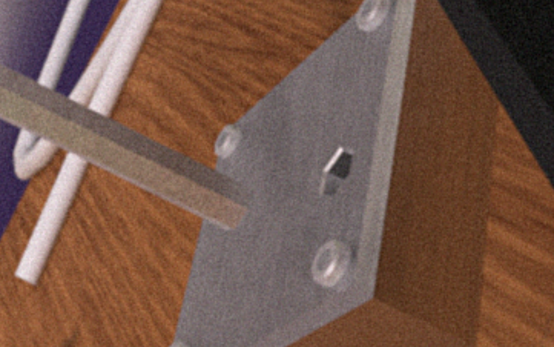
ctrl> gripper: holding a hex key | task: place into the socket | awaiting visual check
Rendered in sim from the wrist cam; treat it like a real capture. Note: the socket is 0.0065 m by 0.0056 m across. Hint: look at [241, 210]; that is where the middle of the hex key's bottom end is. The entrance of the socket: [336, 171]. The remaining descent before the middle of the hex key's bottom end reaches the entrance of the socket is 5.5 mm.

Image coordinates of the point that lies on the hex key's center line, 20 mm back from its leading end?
[95, 138]

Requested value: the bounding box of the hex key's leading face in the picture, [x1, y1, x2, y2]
[228, 190, 254, 230]

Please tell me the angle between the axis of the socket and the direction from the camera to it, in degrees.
68

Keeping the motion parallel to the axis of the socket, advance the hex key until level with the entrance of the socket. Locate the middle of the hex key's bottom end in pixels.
[281, 229]

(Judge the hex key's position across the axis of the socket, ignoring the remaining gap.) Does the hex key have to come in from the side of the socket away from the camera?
Yes

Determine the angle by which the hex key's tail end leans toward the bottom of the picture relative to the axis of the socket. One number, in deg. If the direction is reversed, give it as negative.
-1

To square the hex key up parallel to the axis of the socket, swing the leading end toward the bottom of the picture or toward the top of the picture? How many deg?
1° up

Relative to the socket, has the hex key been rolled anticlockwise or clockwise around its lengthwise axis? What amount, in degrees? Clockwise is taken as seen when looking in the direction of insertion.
4° anticlockwise
